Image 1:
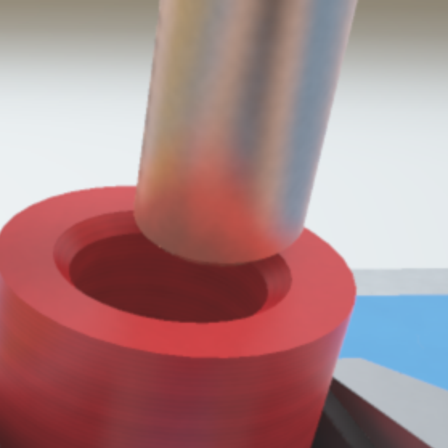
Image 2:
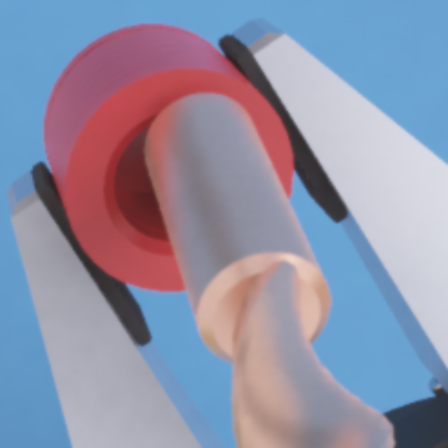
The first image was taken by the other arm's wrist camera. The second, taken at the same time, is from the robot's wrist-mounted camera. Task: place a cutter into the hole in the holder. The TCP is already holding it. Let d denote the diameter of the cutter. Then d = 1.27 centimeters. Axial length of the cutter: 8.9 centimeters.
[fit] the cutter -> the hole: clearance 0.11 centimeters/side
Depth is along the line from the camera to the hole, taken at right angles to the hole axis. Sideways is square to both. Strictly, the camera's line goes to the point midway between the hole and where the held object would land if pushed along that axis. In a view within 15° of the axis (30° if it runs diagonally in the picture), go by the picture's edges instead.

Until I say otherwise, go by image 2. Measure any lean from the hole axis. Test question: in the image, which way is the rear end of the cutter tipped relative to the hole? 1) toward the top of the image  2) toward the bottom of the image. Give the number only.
2
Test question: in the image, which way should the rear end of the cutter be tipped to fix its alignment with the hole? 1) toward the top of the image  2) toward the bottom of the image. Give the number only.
1
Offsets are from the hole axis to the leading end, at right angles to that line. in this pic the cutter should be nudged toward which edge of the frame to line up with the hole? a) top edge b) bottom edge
b
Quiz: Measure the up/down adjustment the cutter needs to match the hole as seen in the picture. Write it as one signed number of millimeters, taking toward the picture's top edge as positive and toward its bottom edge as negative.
-5 mm
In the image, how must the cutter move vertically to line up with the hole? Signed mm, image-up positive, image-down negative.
-5 mm
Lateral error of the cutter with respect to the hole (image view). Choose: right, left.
Right
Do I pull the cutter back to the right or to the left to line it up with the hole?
left
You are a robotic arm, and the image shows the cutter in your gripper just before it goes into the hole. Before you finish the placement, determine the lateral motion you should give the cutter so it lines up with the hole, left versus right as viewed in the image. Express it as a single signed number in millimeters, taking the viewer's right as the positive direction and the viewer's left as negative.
-2 mm
